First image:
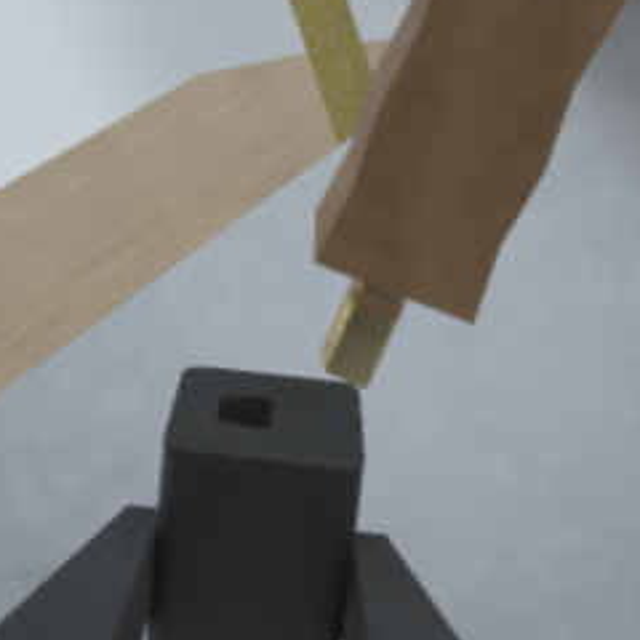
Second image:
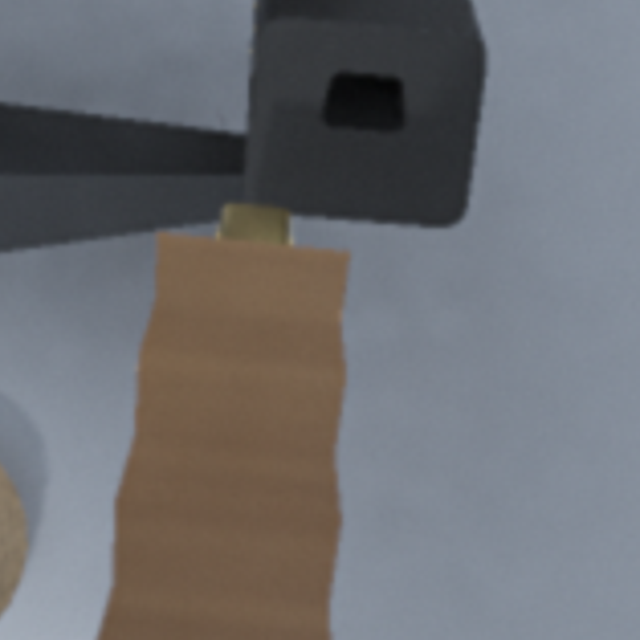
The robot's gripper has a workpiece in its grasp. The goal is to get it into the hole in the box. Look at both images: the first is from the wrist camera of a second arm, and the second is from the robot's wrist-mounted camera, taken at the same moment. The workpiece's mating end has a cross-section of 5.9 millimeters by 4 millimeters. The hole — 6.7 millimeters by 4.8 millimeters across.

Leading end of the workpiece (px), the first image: [343, 367]
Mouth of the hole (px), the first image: [245, 410]
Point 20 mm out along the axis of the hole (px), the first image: [267, 191]
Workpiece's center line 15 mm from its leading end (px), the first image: [417, 199]
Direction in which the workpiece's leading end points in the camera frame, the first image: [-0.36, 0.90, 0.26]
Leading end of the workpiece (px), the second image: [255, 224]
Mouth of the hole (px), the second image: [364, 102]
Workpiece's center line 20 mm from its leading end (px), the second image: [237, 414]
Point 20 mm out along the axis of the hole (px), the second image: [376, 204]
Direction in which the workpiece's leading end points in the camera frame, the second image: [0.08, -0.59, 0.80]
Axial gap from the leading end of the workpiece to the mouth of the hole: 8.2 mm
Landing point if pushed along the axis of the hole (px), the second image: [257, 182]
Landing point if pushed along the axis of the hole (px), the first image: [332, 460]
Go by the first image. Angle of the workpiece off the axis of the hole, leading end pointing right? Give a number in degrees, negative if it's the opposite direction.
-16
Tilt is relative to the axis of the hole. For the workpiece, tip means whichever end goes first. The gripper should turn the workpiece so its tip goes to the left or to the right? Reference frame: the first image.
So the tip goes to the right.
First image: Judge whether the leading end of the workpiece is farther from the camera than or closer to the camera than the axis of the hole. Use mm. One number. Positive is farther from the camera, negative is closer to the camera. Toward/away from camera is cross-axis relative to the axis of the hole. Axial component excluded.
-7.7
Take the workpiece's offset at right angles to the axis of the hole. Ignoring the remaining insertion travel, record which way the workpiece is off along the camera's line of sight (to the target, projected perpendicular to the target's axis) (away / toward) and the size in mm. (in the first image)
Toward, 7.7 mm
